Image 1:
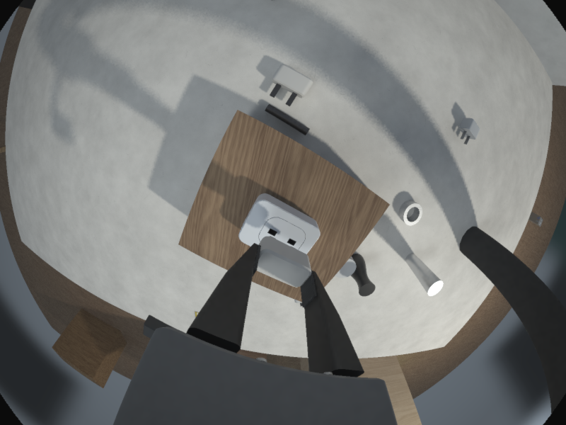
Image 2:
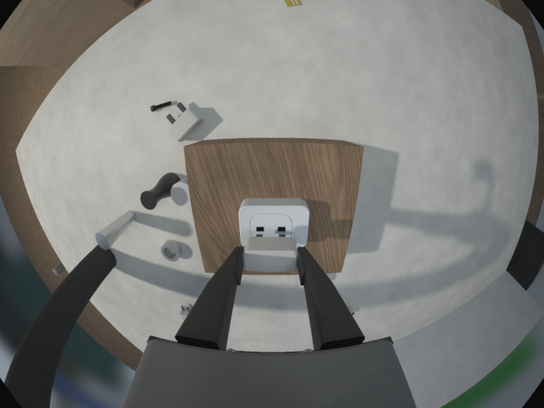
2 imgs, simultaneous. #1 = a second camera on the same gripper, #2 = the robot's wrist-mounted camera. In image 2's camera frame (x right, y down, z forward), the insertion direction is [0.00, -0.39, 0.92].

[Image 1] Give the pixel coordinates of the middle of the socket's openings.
(282, 237)

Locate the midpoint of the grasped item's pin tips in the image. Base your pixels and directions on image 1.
(282, 243)

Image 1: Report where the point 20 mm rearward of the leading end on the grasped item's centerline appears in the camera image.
(282, 255)

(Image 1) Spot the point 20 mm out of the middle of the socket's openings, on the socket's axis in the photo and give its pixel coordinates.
(282, 247)

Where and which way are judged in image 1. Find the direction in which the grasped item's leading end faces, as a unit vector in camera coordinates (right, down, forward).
[-0.01, -0.37, 0.93]

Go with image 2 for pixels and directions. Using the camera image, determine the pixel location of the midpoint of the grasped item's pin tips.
(270, 235)

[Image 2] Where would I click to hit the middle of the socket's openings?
(270, 229)

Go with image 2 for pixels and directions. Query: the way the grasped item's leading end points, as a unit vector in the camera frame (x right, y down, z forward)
[0.00, -0.40, 0.92]

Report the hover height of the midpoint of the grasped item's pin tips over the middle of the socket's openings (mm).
13 mm

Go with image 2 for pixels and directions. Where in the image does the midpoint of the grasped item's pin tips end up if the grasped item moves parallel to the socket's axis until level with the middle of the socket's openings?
(270, 229)

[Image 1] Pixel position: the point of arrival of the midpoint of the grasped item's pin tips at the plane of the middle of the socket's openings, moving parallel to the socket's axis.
(282, 237)

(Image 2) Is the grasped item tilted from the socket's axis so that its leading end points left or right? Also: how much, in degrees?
0°

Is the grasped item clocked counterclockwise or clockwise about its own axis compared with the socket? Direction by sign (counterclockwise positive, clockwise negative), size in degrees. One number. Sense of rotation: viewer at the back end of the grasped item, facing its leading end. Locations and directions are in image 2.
0
